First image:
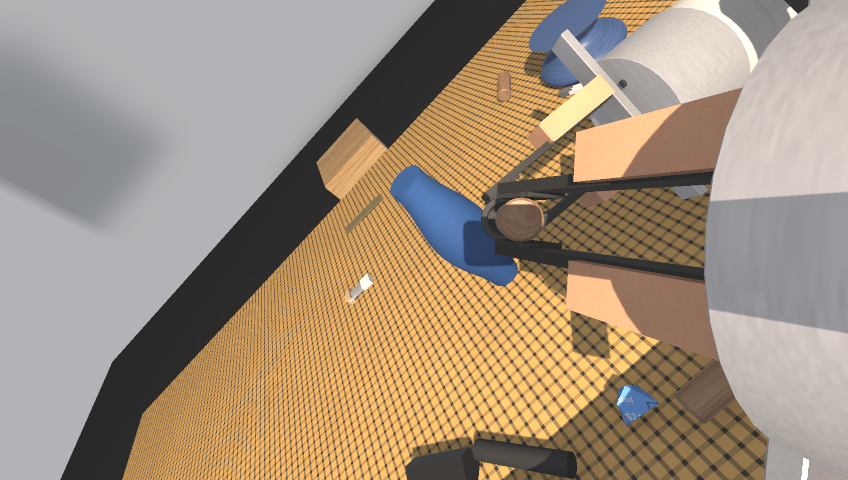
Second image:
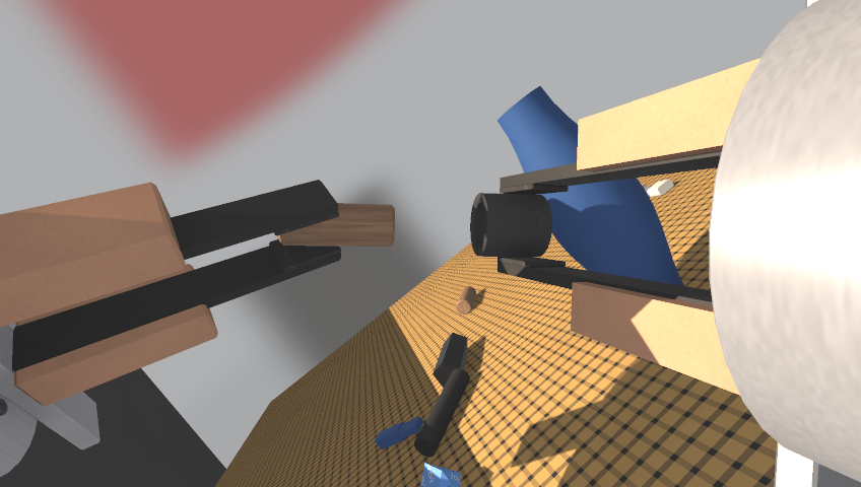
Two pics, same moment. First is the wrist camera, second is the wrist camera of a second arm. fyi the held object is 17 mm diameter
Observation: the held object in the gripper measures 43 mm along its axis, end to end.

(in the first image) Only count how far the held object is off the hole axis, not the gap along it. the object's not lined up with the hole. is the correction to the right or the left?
to the left
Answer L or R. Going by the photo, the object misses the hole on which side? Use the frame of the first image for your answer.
R
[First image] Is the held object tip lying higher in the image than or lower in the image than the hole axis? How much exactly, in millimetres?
0.1 mm lower
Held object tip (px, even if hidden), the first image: [512, 219]
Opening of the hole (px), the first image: [504, 218]
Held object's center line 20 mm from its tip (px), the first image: [516, 219]
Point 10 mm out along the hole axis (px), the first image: [505, 218]
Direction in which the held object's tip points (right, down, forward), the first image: [0.15, -0.06, 0.99]
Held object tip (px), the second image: [393, 226]
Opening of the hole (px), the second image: [478, 224]
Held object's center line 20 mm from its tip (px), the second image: [342, 224]
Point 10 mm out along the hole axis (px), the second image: [454, 224]
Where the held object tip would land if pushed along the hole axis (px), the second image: [478, 227]
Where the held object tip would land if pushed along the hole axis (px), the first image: [507, 219]
